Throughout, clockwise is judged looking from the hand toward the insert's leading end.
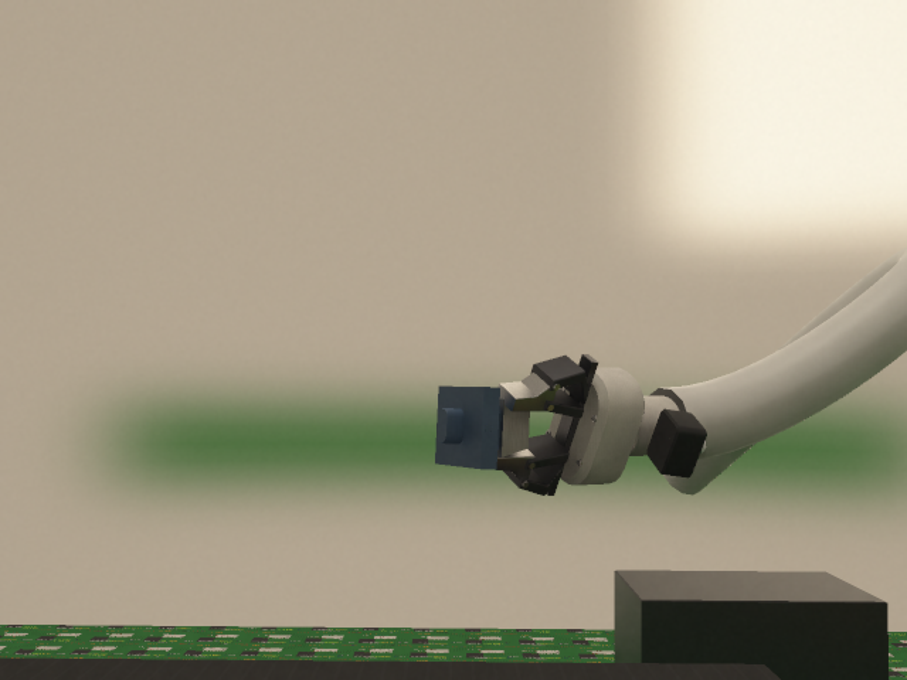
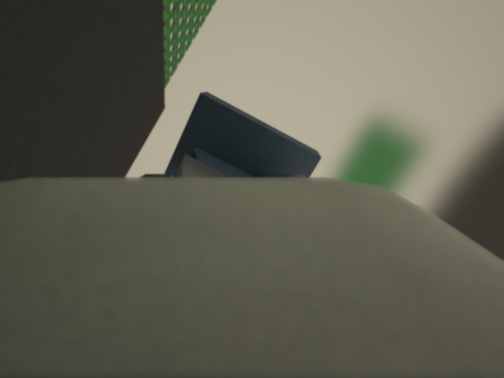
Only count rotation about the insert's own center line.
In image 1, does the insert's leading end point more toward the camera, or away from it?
toward
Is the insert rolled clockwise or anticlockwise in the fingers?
clockwise
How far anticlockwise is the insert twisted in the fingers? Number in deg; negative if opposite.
-27
